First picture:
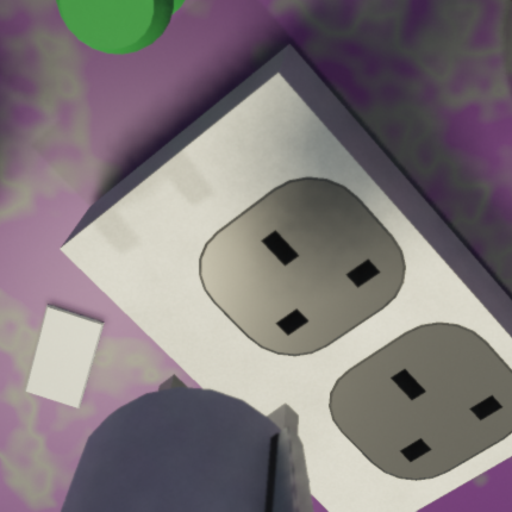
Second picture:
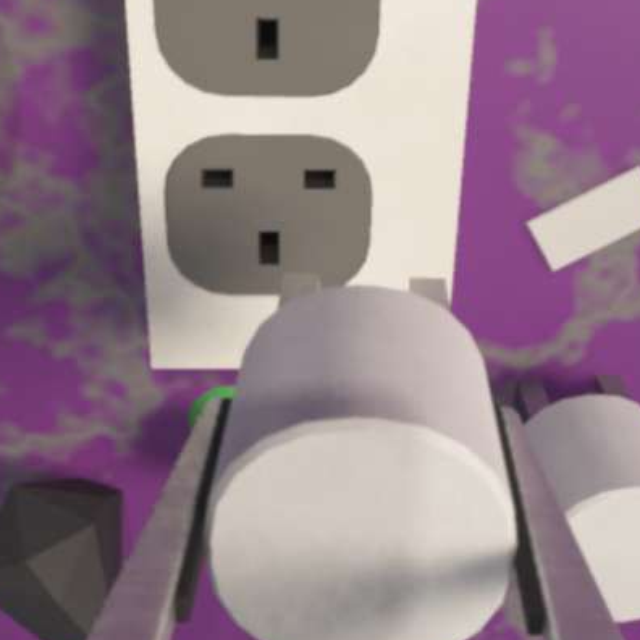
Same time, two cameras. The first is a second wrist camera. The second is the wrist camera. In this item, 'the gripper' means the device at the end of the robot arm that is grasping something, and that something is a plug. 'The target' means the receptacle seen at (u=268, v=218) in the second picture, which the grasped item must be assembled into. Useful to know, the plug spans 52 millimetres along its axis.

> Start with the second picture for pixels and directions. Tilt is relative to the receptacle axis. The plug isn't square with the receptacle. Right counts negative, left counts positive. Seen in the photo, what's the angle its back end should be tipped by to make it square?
-4.1°
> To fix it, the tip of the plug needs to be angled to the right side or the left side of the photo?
It needs to be angled to the left side.
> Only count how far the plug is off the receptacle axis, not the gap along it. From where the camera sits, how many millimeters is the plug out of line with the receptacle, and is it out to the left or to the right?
18.1 mm, to the right
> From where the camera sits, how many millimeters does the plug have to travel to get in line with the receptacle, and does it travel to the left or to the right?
18.1 mm, to the left
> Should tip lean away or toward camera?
toward
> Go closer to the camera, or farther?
Closer.
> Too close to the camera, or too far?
Too far.
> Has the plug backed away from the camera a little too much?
Yes
